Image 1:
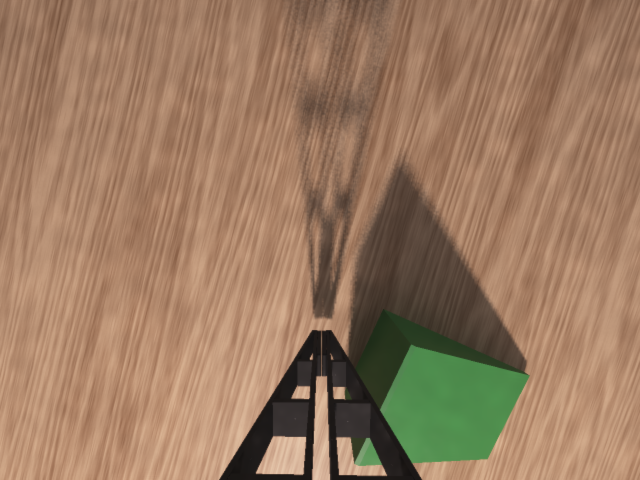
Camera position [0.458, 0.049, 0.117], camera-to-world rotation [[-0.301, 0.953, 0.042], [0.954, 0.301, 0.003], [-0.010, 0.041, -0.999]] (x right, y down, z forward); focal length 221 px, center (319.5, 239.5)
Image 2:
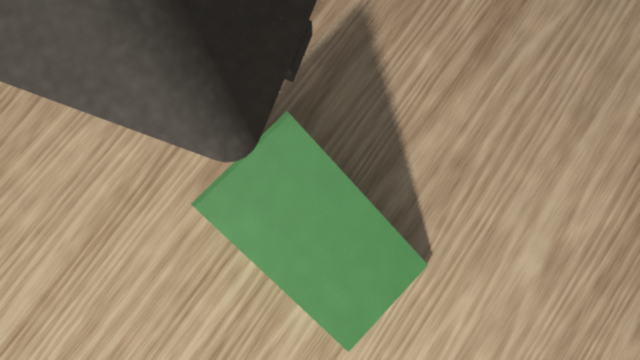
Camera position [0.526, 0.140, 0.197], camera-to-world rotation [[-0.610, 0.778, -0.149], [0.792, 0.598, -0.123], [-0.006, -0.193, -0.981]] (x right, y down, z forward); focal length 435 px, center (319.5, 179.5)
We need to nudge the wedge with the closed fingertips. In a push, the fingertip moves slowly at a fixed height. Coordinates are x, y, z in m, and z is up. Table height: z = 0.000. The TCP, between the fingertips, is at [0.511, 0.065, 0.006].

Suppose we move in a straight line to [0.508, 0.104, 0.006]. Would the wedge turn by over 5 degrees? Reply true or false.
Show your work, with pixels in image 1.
The push goes from [321, 339] to [396, 356].
In image 1, it goes mostly right.
The center of mass is at [424, 390]. Projected to the push's height, it's at [419, 381].
The push's line passes above the center of mass.
Pushing right, above the center of mass, turns it clockwise.
Answer: true

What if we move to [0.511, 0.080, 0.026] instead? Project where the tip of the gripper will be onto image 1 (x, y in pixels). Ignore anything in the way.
[354, 372]
